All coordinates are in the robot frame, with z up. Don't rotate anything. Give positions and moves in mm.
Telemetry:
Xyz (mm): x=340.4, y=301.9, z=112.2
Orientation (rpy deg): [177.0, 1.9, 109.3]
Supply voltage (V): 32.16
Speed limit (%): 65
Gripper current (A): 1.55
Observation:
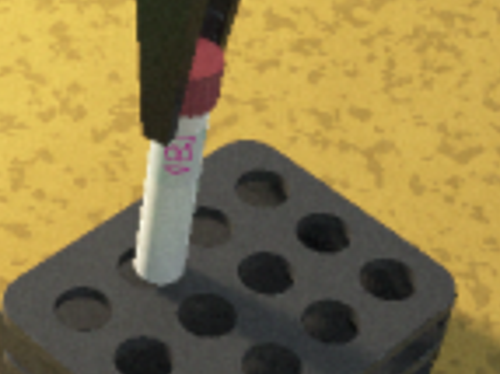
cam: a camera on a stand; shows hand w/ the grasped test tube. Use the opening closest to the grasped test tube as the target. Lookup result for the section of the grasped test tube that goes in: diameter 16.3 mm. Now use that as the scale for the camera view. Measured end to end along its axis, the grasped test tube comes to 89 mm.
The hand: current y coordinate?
301.9 mm
